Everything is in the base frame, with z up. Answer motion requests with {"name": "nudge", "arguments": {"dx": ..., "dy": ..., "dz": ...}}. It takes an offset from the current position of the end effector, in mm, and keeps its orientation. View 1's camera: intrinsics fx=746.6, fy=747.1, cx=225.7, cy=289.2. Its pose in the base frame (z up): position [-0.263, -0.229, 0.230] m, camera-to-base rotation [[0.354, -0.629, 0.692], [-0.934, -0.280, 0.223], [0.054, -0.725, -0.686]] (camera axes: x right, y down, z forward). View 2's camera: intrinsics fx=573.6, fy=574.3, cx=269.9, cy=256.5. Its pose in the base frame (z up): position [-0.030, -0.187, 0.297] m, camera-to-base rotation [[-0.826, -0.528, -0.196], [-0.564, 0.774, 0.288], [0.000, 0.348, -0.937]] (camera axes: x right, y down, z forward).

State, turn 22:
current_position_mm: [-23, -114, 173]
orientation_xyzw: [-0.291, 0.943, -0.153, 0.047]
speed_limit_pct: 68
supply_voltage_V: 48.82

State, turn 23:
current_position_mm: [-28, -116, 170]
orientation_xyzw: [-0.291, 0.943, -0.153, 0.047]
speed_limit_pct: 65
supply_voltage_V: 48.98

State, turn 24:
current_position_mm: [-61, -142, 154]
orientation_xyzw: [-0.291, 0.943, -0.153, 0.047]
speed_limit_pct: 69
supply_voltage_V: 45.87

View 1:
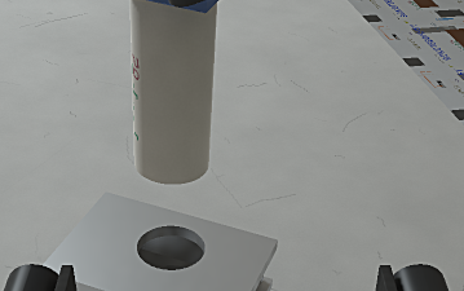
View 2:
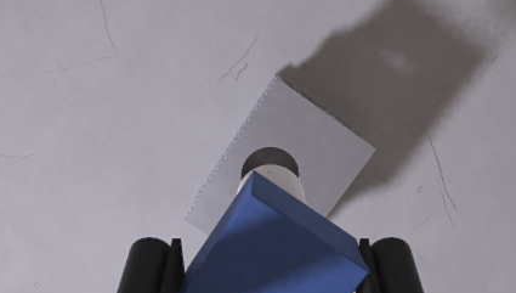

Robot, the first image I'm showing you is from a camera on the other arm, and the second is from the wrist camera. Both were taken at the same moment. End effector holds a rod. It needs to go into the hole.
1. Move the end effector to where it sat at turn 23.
{"name": "nudge", "arguments": {"dx": 33, "dy": 26, "dz": 16}}
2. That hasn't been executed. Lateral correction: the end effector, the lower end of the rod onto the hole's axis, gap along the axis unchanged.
{"name": "nudge", "arguments": {"dx": 0, "dy": 0, "dz": 0}}
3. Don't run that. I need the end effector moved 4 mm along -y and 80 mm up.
{"name": "nudge", "arguments": {"dx": 0, "dy": -4, "dz": 80}}
